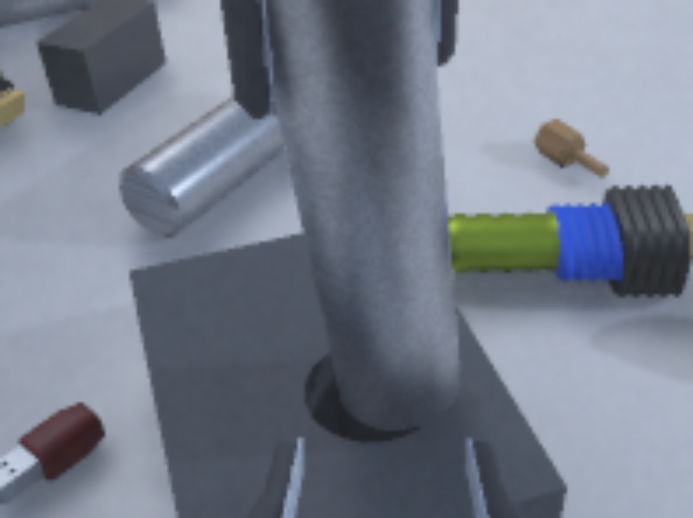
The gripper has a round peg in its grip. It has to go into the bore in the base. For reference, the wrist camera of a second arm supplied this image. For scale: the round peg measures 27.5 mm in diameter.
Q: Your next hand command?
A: Swing the round peg's top 5° right, pivoting on its tip. Move the round peg 6.3 mm left and 3.1 mm to the far side. Then push it straight in.
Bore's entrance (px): (372, 388)
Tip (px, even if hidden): (400, 388)
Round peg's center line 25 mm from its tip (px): (388, 308)
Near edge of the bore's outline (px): (373, 442)
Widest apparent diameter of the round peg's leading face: 103 px
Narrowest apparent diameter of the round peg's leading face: 77 px
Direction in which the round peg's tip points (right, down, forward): [0.11, 0.72, 0.69]
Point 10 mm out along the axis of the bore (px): (371, 358)
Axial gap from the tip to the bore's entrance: 3.3 mm
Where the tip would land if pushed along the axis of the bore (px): (400, 397)
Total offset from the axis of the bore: 7.1 mm
